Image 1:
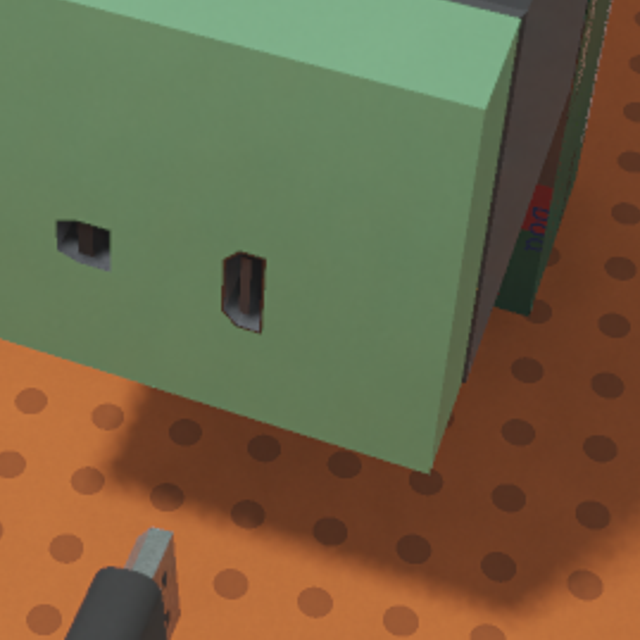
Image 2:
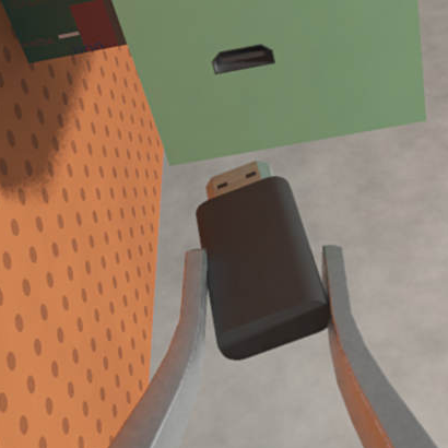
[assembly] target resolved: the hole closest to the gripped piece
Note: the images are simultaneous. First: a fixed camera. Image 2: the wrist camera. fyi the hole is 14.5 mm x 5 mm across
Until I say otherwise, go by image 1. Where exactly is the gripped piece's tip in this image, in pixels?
x=159, y=568
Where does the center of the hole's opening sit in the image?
x=243, y=290
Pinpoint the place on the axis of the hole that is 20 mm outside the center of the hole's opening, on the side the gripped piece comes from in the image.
x=189, y=405
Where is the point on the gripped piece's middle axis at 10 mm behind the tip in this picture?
x=131, y=631
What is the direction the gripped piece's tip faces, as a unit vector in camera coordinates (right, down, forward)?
[0.36, -0.54, 0.76]
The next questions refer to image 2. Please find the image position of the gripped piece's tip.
x=237, y=176
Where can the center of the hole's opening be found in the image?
x=242, y=58
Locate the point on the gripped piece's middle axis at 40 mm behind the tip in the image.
x=271, y=314
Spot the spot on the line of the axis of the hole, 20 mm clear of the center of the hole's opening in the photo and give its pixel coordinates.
x=242, y=100
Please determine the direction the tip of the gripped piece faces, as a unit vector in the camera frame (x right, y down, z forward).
[-0.19, -0.65, 0.74]
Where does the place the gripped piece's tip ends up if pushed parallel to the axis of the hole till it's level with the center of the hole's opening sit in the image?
x=238, y=75
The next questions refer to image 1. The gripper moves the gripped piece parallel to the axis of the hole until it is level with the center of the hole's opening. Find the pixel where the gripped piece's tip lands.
x=274, y=310
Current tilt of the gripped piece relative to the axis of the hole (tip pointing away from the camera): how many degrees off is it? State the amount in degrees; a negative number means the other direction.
9
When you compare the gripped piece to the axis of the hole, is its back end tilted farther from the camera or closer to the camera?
closer
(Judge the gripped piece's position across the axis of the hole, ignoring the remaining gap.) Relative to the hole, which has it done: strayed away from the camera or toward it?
away
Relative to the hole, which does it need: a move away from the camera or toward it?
toward
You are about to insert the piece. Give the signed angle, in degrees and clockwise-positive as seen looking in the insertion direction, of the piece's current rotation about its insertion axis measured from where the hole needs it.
-7°
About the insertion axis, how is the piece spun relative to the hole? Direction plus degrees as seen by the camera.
CCW 7°
